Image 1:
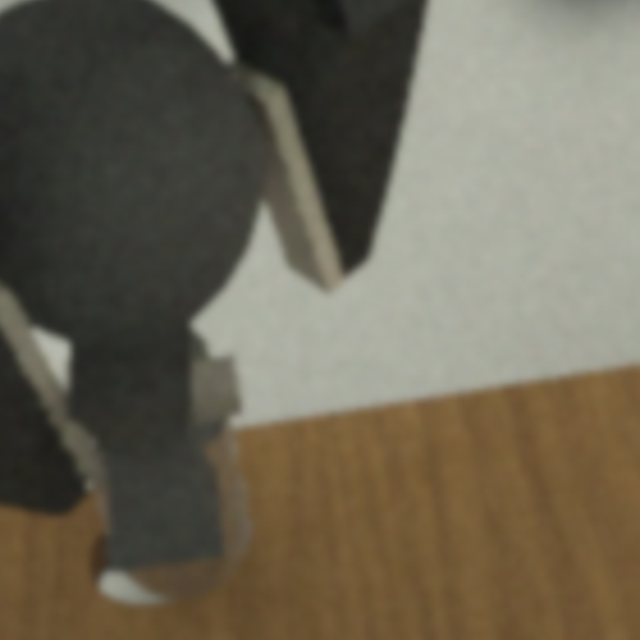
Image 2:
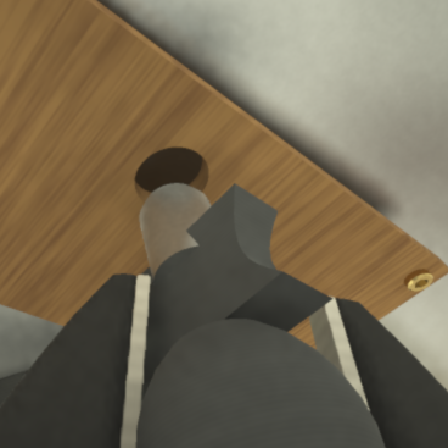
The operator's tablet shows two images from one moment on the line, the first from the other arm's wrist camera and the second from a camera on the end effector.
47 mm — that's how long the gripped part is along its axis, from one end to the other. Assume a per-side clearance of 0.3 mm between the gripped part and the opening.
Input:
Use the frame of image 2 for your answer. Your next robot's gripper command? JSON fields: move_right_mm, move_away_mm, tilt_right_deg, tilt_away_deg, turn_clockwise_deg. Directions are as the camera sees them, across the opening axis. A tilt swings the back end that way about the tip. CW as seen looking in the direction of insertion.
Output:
{"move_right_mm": 1.3, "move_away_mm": -3.8, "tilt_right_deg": 0, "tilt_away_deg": 0, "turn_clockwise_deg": 0}
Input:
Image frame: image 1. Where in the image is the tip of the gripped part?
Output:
(185, 556)
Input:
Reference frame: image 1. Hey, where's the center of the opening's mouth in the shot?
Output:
(159, 550)
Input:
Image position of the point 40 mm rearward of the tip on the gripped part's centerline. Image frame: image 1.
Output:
(89, 123)
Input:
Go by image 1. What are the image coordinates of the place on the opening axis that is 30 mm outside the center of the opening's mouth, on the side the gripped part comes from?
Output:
(86, 252)
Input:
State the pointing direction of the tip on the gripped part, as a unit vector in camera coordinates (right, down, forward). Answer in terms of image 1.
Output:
[0.09, 0.79, 0.61]
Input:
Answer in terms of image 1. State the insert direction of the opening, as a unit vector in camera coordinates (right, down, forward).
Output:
[0.10, 0.78, 0.61]
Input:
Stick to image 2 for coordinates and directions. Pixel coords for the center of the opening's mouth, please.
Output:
(171, 179)
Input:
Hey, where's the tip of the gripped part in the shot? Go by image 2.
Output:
(172, 206)
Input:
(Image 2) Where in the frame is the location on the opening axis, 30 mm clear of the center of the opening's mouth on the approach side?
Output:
(231, 349)
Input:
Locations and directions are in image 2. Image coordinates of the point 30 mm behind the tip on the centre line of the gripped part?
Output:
(232, 389)
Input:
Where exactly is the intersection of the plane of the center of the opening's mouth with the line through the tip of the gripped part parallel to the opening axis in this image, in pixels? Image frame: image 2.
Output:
(169, 199)
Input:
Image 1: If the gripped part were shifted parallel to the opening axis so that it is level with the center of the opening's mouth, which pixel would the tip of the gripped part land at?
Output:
(189, 573)
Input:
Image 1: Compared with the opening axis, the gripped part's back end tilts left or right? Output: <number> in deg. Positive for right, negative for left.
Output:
0
